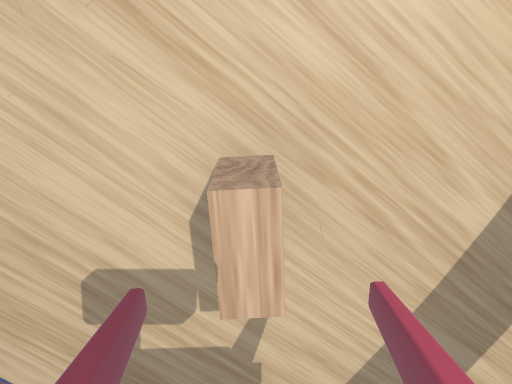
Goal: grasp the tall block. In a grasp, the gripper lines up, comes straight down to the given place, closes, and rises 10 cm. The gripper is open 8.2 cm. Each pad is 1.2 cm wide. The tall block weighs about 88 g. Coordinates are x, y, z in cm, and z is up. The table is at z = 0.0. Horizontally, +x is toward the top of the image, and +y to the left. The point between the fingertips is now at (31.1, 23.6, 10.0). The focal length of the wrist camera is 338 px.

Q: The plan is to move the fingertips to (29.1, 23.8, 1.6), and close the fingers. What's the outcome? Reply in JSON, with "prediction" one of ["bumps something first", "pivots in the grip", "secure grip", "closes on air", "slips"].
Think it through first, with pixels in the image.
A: Open fingertips: (185, 241) and (317, 238)
Their height above the table: 1.6 cm
Way in: clear.
The fingers overlap it by 4.7 cm from their tips.
Width at the pads: 3.3 cm
Once gripped, the pads press on it head-on.
Weight: about 88 g
Center of mass: (249, 229), 1.4 cm horizontally from the middle of where it's gripped
The pads can hold that.
Answer: {"prediction": "secure grip"}

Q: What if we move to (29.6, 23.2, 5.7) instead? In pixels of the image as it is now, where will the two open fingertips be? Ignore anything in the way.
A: (181, 271) and (344, 266)

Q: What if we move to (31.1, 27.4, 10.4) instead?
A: (33, 307) and (263, 300)

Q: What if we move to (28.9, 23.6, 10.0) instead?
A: (151, 347) and (362, 341)

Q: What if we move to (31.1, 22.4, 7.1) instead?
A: (189, 258) and (372, 253)
